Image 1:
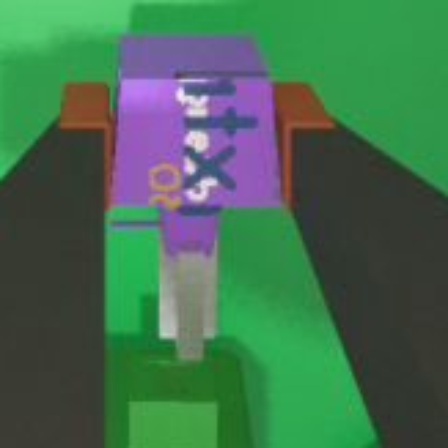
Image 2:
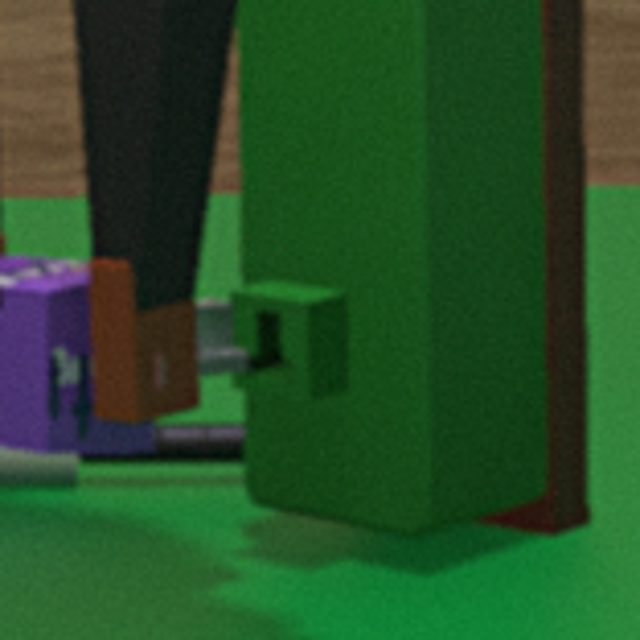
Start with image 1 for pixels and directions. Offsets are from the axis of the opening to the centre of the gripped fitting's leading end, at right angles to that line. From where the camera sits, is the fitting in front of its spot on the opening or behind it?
in front
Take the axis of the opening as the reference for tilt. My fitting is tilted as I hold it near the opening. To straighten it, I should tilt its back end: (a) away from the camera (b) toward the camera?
a
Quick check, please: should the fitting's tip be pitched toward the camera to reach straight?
Yes
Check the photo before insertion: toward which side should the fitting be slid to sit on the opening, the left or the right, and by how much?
The left, 2.8 mm
